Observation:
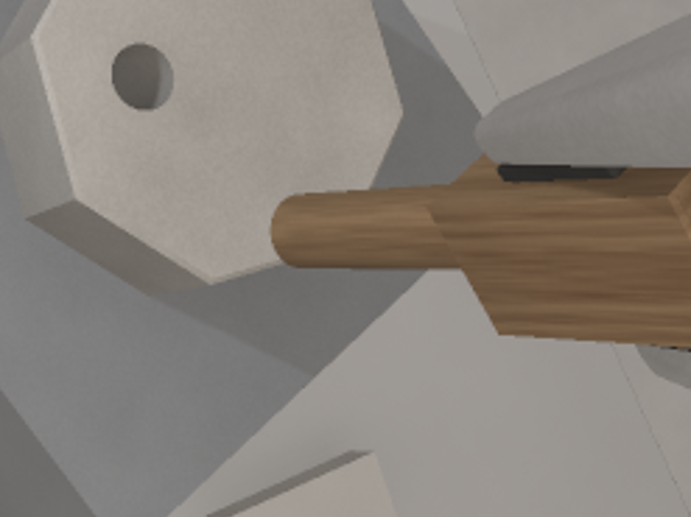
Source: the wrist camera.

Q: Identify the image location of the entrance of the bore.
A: (142, 77)
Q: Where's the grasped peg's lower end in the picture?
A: (300, 231)
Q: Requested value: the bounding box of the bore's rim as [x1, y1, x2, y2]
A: [111, 43, 174, 110]
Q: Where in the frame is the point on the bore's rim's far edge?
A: (171, 66)
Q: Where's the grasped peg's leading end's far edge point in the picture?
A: (328, 218)
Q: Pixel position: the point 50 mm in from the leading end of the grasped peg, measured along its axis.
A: (570, 223)
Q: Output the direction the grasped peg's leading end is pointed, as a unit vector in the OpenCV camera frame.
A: [-0.43, 0.03, 0.90]
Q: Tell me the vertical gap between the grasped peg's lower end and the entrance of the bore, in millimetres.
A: 38 mm
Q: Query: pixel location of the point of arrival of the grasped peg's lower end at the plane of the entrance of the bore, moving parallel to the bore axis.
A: (185, 257)
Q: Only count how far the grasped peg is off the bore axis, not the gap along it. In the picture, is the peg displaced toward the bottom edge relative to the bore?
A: Yes
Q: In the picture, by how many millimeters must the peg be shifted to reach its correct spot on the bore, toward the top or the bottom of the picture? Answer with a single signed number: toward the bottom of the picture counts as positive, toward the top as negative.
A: -32 mm
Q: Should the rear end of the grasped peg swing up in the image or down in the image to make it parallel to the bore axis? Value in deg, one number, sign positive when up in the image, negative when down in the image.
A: 8
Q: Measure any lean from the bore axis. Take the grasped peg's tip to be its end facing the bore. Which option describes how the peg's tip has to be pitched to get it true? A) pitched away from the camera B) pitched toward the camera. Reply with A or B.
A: A
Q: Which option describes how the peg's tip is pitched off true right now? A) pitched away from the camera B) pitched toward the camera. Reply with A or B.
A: B
